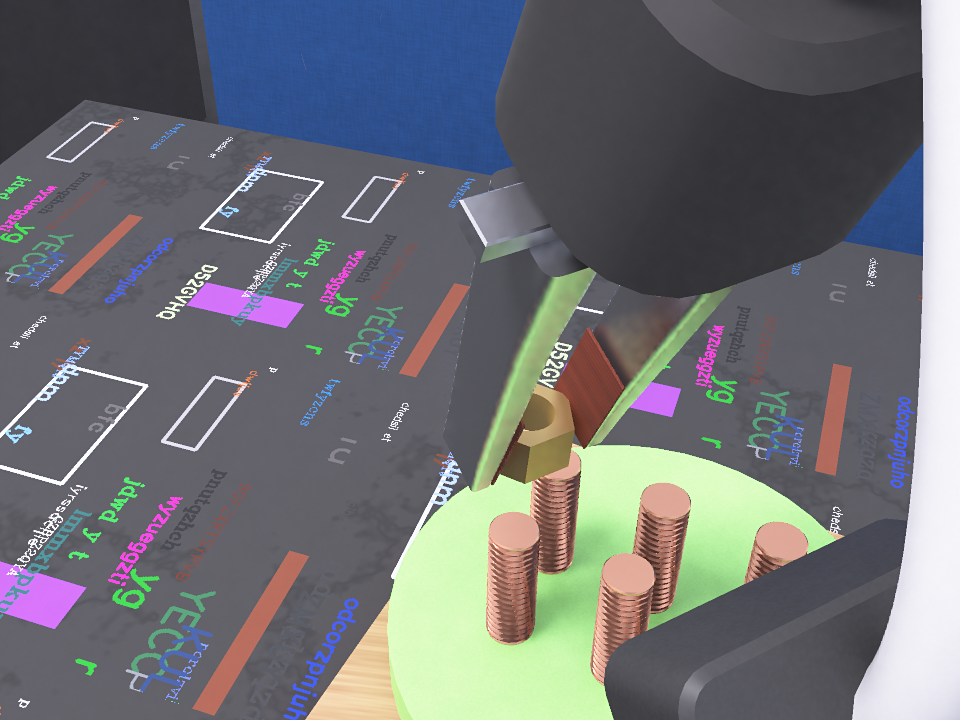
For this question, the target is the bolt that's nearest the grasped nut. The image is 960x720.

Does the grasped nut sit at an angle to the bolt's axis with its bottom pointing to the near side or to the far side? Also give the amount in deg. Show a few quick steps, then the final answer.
If it were straight, the grasped nut would be seen about 46° from end-on
It's seen about 49° from end-on
Its rear end leans 49 - 46 = 3° to the far side, so its bottom points to the near side
Final answer: Near side, 3°

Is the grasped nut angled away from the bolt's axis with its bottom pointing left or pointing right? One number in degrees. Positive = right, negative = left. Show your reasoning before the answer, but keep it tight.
Bottom at [519, 448]
10 mm back along its center line: [523, 421]
If it were straight, that would be at [520, 422]
The difference has a component of 2.5 px right
At about 3.65 px/mm, that's 2.5 / 3.65 = 0.7 mm
Its rear end leans asin(0.7 / 10) = 4° that way, so its bottom points left
Final answer: -4

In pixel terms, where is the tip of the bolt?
[514, 529]

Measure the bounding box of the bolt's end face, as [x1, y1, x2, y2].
[490, 511, 538, 548]

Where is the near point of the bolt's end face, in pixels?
[513, 548]

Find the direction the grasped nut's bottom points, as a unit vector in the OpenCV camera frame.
[-0.08, 0.80, 0.60]

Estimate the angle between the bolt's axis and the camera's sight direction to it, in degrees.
42°

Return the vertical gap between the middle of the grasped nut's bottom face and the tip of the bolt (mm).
33.5 mm

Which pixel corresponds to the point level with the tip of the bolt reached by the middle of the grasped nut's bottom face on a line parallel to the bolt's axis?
[515, 529]
